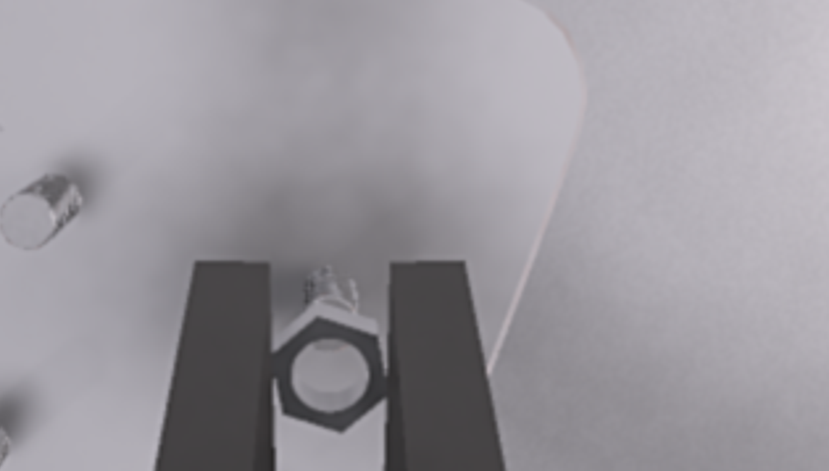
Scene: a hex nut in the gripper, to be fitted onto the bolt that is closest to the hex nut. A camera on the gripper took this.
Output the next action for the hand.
It's lined up and straight, so slide it straight on.
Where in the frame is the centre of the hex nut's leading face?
[329, 358]
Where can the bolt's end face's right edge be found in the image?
[358, 324]
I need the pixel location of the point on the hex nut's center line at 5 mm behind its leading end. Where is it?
[329, 375]
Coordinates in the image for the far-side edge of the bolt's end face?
[329, 352]
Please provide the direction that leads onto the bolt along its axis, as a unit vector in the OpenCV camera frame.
[0.00, -0.14, 0.99]
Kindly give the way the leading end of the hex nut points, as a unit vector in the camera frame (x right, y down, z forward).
[0.00, -0.14, 0.99]
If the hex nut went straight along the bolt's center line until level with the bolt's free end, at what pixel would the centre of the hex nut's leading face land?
[329, 325]
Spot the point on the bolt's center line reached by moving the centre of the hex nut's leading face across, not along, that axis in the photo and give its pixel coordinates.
[329, 357]
